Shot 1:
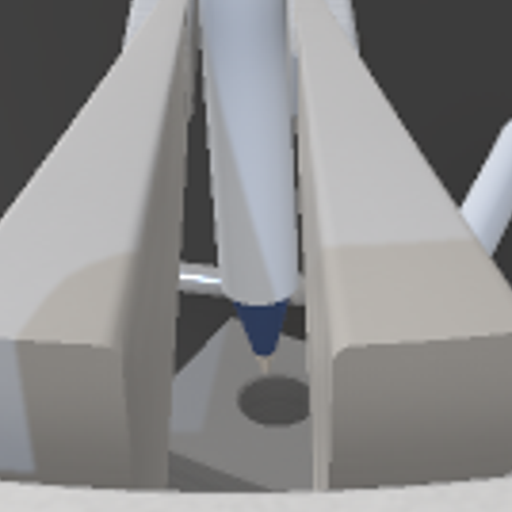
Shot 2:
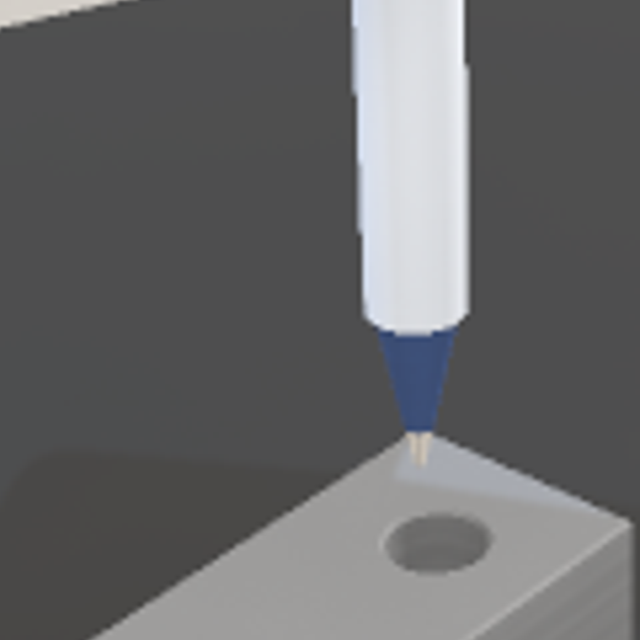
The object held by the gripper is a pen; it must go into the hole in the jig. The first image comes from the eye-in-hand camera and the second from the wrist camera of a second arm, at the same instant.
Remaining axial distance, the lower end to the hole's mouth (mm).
8 mm
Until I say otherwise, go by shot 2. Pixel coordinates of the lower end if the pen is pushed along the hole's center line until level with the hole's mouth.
(423, 529)
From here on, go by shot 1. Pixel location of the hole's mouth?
(278, 399)
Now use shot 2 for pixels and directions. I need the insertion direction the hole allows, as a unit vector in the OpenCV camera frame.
[0.06, 0.77, 0.64]
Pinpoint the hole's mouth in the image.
(436, 540)
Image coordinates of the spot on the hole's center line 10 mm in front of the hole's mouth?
(432, 457)
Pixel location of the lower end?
(419, 463)
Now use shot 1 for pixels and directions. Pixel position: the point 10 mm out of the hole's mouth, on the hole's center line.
(277, 352)
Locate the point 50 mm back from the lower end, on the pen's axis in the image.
(246, 79)
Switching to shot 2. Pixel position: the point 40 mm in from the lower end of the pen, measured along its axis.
(410, 86)
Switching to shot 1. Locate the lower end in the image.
(265, 370)
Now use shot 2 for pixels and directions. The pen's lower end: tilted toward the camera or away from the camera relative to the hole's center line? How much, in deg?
toward, 2°
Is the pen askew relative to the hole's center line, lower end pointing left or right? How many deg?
left, 1°
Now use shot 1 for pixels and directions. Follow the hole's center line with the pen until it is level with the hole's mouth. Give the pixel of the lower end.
(266, 407)
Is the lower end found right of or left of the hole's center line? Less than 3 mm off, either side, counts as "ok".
ok
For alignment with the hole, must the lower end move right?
yes
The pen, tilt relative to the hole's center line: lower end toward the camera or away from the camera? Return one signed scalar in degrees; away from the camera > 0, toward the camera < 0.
-1
